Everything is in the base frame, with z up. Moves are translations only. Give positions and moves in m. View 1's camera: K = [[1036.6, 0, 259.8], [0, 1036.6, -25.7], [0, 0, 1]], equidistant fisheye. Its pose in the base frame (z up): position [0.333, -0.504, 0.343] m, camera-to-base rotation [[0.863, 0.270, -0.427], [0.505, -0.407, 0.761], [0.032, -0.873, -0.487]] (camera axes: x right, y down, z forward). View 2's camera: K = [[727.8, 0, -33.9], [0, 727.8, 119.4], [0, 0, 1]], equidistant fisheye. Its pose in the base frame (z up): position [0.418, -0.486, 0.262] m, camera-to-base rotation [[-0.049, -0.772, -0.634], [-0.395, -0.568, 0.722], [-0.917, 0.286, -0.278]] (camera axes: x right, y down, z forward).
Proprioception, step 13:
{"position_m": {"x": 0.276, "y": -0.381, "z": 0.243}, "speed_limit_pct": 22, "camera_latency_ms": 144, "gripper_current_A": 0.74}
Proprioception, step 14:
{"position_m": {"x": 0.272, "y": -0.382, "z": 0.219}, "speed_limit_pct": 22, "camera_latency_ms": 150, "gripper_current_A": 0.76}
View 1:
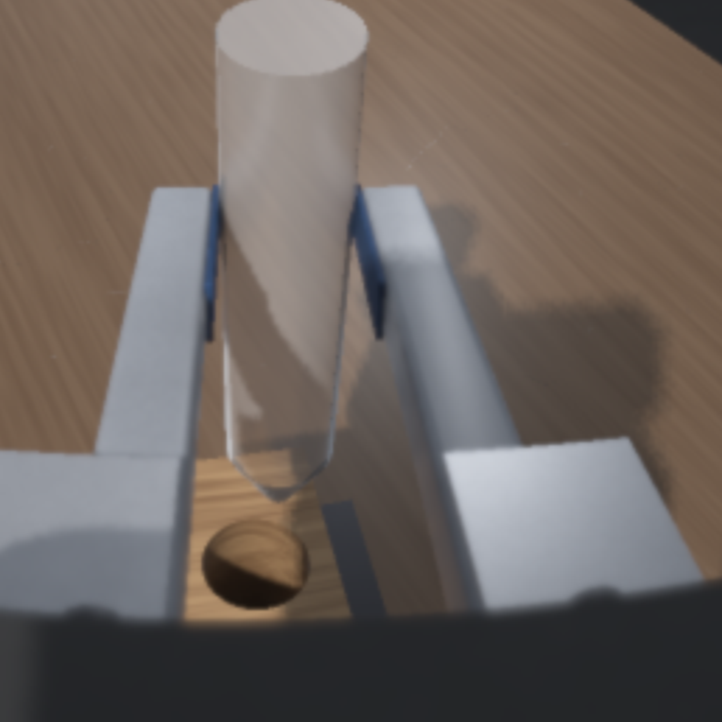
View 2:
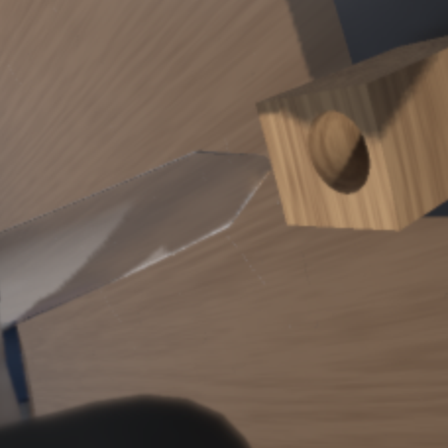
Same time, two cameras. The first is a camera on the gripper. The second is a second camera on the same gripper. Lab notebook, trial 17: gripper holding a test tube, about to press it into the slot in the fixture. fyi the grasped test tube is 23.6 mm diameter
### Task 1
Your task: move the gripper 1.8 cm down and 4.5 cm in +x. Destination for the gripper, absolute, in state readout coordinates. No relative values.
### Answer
{"x": 0.317, "y": -0.382, "z": 0.201}

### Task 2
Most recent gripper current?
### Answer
0.76 A
